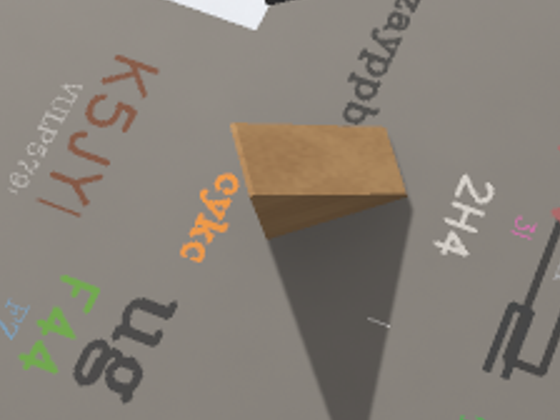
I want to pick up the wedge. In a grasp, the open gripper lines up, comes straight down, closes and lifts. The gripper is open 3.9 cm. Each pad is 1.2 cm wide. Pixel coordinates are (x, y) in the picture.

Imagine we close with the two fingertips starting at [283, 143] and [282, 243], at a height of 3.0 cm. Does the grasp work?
No.
